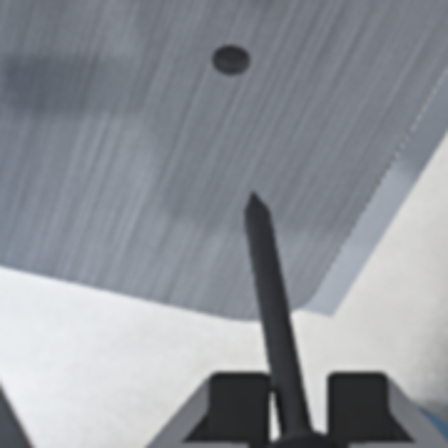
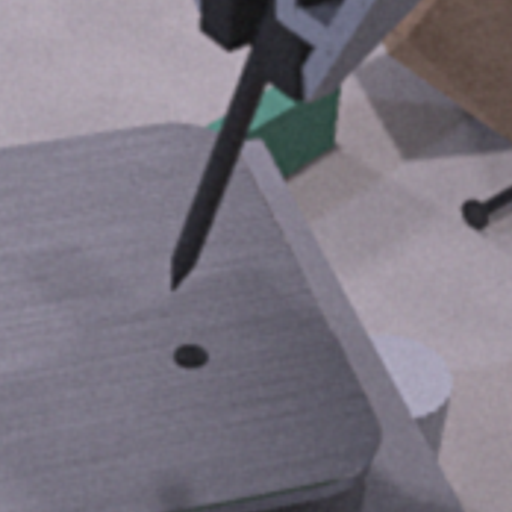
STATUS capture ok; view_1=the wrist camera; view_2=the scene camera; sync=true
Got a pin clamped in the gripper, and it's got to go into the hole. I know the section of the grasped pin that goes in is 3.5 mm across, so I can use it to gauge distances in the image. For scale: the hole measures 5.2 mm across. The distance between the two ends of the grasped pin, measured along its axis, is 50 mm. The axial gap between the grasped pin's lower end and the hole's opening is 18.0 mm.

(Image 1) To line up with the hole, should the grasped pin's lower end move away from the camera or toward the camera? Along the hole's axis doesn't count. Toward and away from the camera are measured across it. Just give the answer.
Toward
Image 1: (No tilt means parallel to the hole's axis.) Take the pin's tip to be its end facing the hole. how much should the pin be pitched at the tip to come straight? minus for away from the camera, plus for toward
+14°
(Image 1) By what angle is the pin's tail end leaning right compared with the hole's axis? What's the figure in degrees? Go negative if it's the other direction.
6
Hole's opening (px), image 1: (231, 60)
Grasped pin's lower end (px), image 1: (252, 192)
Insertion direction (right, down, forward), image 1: [0.00, -0.79, 0.61]
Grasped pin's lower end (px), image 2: (172, 290)
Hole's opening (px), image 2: (190, 356)
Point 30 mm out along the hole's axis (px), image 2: (199, 190)
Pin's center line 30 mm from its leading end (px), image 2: (243, 107)
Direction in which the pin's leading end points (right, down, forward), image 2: [-0.27, 0.73, 0.63]
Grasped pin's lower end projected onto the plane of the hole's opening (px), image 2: (168, 386)
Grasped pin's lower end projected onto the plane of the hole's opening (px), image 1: (255, 96)
